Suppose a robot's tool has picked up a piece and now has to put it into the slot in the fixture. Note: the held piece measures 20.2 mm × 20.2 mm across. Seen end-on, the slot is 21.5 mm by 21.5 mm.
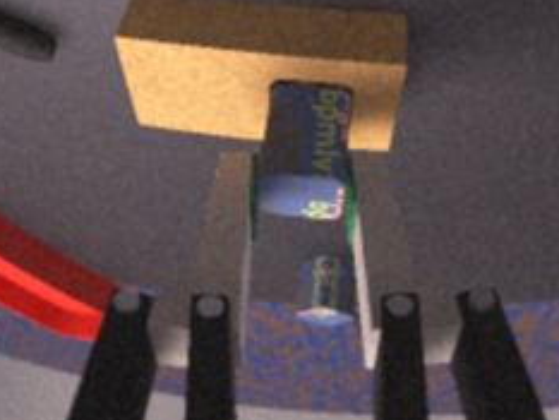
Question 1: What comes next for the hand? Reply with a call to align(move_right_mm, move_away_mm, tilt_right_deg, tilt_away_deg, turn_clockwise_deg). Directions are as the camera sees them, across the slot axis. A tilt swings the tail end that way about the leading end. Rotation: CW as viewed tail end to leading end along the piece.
align(0.0, -0.6, 0, 0, 0)
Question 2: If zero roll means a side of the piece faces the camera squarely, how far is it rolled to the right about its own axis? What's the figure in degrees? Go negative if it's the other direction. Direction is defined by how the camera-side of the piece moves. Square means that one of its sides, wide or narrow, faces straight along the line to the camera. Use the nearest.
-2
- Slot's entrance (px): [310, 106]
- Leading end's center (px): [310, 108]
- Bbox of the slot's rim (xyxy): [268, 76, 356, 133]
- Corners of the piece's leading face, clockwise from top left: [271, 80], [352, 88], [347, 133], [272, 126]
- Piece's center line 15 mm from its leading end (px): [304, 157]
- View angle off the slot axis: 54°
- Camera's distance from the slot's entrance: 16.6 cm
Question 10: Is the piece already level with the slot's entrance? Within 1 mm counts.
Yes
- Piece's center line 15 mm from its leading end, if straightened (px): [304, 157]
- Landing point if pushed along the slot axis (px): [310, 108]
